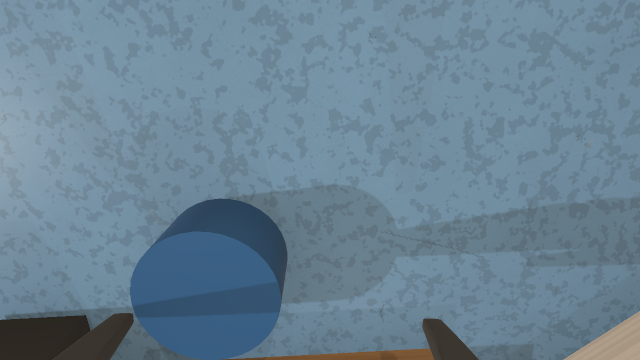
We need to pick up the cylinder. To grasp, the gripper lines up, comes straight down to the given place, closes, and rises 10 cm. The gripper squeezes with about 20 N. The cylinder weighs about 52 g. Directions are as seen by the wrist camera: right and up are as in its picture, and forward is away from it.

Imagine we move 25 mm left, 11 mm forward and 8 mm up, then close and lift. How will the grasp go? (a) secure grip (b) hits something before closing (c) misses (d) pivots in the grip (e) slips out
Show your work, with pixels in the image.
Open fingertips: [79, 284] and [344, 289]
Their height above the table: 18 mm
Way in: clear.
The fingers overlap it by 11 mm from their tips.
Width at the pads: 49 mm
Once gripped, the pads press on it head-on.
Weight: about 52 g
Center of mass: [217, 275], 3 mm horizontally from the middle of where it's gripped
The pads can hold that.
Answer: a
